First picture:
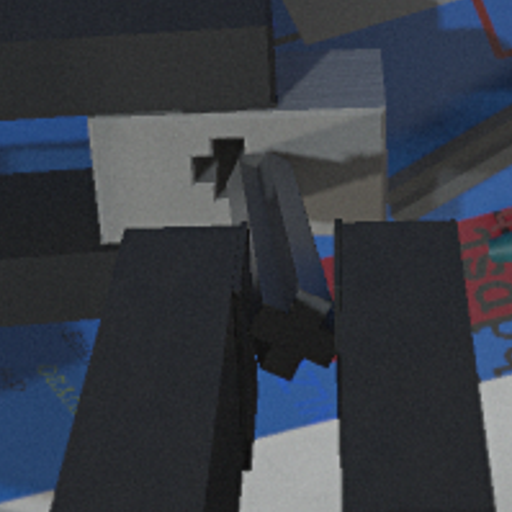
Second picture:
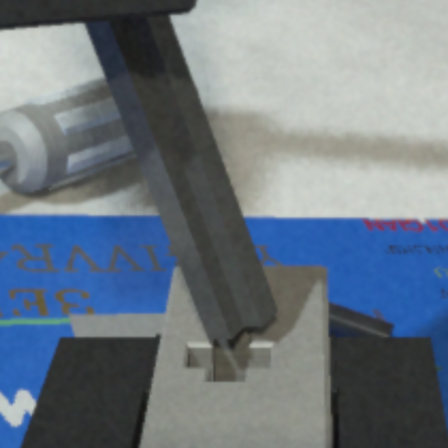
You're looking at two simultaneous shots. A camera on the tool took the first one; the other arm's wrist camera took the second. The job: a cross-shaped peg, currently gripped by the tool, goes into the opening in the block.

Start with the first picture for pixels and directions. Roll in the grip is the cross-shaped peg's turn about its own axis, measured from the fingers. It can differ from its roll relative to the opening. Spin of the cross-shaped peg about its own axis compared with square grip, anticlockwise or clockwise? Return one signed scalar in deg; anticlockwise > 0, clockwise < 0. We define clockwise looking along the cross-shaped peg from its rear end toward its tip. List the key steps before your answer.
Across its tip, its midline runs from (232, 171) to (292, 199)
Square in the fingers, that would run from (228, 187) to (296, 183)
So it's rolled about 29° clockwise
Answer: -29
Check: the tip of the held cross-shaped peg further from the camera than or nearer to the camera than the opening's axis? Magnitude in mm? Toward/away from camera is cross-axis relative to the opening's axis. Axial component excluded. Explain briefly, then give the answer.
The first picture: tip at (262, 185), opening at (230, 170)
The second picture: tip at (240, 319), opening at (229, 355)
Let g be the gap along the axis, d the offset away from the first picture's camera, and s the offset to the right in the first picture
s ≈ 5.0 mm
In the first picture it looks 2.0 mm out along the axis: 0.56 g + 0.83 d - 0.02 s = 2.0
In the second picture it looks 4.6 mm out along the axis: 0.82 g - 0.1 d + 0.56 s = 4.6
Solving: g = 2.3 mm, d = 1.0 mm
Answer: Further, 1.0 mm
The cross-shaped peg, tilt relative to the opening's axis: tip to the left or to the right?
Left
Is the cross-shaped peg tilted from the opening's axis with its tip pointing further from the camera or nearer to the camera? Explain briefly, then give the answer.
Tip at (262, 185)
50 mm back along its center line: (289, 307)
If it were straight, that would be at (253, 426)
The difference has a component of 104.6 px nearer to the camera
At about 6.62 px/mm, that's 104.6 / 6.62 = 15.8 mm
Its rear end leans asin(15.8 / 50) = 18° that way, so its tip points further from the camera
Answer: Further
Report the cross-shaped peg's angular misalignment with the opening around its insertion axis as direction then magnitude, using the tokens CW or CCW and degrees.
CW 30
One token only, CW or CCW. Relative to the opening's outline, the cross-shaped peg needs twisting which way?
CCW
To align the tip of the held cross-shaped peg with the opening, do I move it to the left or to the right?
Left
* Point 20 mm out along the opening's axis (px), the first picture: (224, 251)
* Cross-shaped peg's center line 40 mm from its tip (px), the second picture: (135, 42)
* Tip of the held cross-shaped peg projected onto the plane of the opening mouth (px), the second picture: (241, 334)
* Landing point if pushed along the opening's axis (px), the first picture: (263, 176)
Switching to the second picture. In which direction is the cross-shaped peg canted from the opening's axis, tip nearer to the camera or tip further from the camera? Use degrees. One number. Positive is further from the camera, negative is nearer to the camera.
-7
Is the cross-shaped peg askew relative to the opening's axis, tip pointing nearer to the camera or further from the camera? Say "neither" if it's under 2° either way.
Nearer
